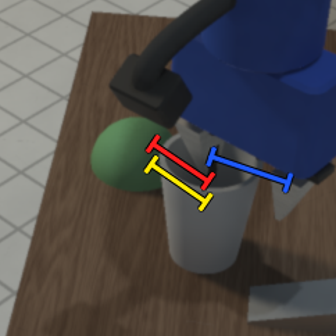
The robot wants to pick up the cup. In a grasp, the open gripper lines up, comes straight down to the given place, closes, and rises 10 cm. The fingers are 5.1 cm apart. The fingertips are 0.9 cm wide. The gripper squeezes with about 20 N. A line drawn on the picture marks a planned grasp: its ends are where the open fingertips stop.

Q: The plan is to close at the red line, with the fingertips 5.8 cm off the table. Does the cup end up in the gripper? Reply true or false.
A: true
